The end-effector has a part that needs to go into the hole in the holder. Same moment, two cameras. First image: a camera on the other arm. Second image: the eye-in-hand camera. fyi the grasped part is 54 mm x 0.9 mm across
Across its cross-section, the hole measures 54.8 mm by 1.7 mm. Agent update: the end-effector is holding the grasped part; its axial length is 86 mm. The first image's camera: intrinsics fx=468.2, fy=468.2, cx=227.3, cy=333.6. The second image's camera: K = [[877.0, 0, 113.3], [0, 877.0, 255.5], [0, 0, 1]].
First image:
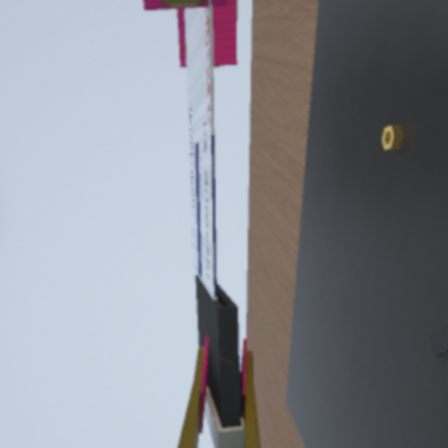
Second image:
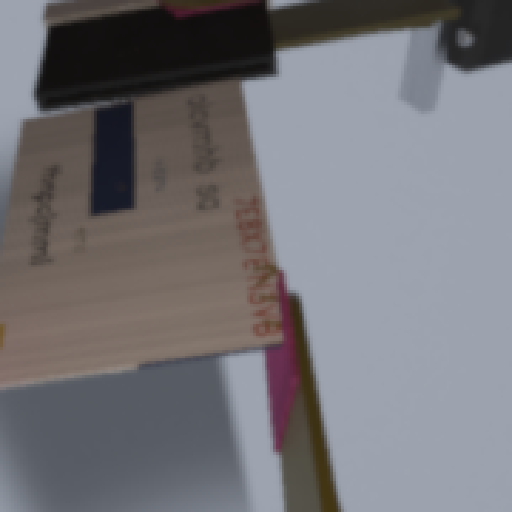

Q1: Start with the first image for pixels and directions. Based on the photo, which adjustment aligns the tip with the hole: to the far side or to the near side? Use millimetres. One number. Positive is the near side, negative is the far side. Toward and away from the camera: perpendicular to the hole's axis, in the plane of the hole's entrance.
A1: 6.1

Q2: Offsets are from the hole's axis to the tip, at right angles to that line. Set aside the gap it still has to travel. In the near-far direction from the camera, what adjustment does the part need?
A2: Move it nearer the camera.

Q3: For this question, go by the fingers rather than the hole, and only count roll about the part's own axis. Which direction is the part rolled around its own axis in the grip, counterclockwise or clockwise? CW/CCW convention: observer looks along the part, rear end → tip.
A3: counterclockwise

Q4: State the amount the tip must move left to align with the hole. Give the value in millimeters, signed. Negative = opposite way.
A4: -3.2

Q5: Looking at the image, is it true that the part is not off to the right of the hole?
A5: Yes

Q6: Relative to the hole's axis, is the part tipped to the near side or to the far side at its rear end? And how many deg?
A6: near side, 2 deg

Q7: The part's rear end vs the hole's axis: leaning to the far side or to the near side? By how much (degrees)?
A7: near side, 2 deg

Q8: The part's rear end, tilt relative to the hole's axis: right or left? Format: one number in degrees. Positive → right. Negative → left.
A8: 1
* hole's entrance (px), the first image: (212, 288)
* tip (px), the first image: (202, 281)
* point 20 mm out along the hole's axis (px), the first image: (210, 225)
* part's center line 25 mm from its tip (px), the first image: (201, 204)
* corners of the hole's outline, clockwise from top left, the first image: (201, 275), (205, 275), (229, 305), (223, 305)
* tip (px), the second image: (129, 100)
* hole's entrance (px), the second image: (153, 84)
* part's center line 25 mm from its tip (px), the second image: (129, 159)
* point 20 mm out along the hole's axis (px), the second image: (152, 132)
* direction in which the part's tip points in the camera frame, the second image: [0.01, -0.66, 0.75]
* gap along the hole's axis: 1.3 mm
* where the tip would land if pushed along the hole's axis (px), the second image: (129, 97)
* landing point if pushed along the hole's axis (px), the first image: (203, 285)

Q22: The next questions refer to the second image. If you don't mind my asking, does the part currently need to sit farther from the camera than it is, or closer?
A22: closer

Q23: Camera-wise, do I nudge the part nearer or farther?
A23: nearer
